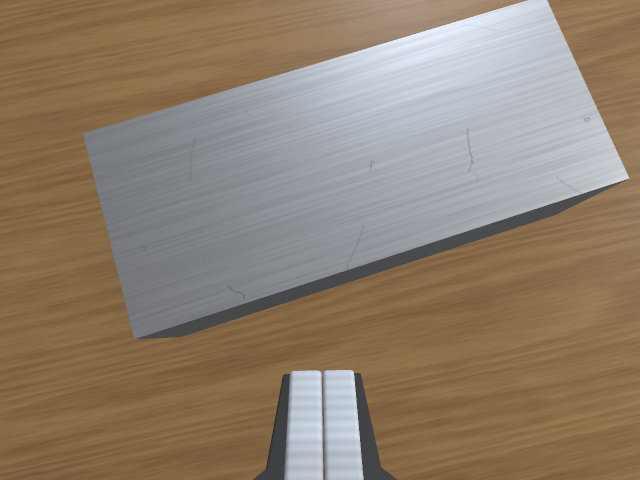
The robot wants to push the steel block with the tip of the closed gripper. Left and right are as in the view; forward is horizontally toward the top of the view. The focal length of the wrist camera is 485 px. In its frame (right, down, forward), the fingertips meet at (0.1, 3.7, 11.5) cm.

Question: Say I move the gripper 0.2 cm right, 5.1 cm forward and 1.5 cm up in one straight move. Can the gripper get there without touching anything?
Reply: No

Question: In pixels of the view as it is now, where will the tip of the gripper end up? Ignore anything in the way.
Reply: (330, 167)
